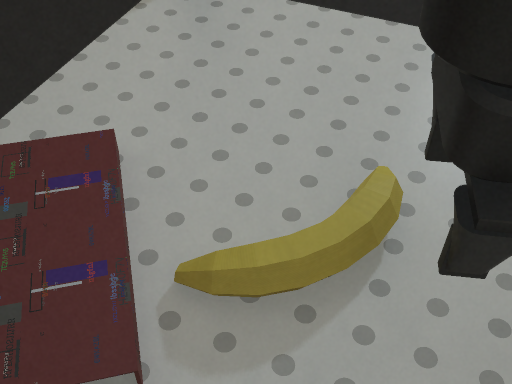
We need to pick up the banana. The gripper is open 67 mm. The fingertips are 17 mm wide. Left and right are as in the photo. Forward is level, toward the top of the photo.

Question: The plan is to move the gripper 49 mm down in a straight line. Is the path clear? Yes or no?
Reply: Yes
